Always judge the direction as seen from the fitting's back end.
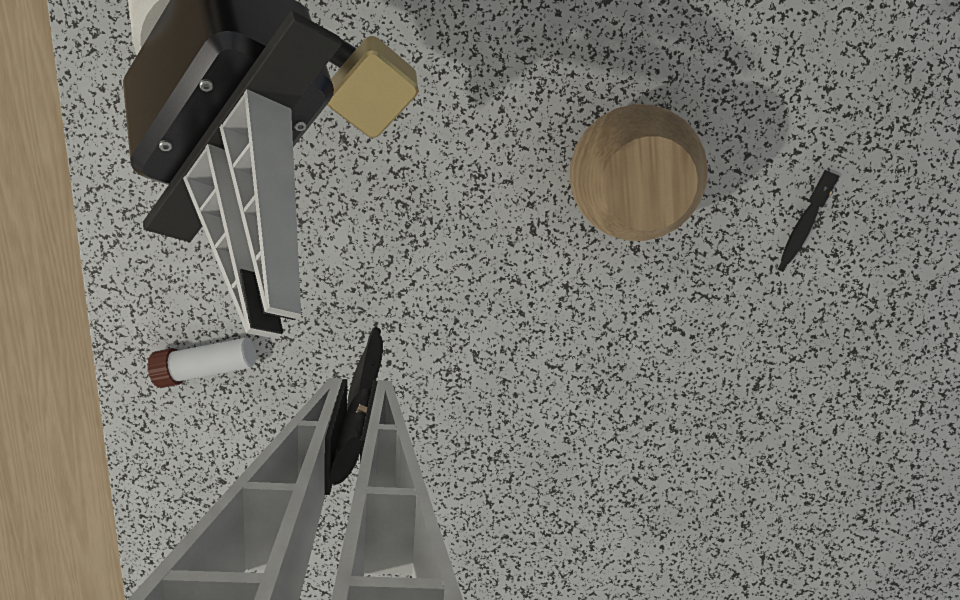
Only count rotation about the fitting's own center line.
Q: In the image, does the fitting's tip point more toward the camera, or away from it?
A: away
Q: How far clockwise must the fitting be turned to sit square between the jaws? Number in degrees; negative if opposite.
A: -23
